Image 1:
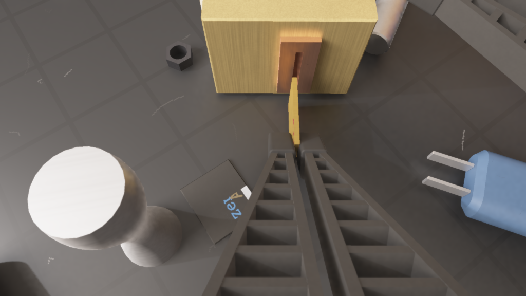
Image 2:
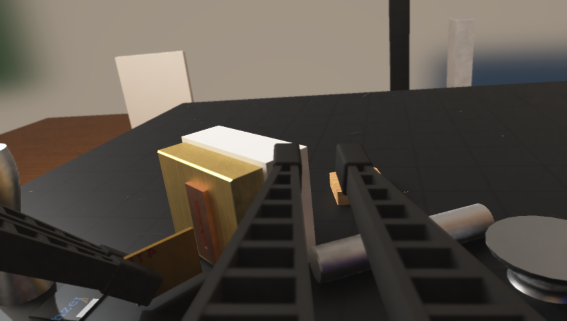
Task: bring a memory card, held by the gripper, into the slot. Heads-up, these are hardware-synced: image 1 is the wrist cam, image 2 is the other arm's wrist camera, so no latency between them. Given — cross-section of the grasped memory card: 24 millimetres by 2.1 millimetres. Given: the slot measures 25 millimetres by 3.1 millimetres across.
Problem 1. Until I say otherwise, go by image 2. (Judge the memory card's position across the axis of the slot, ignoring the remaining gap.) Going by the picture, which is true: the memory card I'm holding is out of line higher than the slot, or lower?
lower
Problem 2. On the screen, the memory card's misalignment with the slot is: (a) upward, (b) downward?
(b) downward
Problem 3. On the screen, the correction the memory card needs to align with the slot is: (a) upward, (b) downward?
(a) upward
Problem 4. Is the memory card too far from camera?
Yes
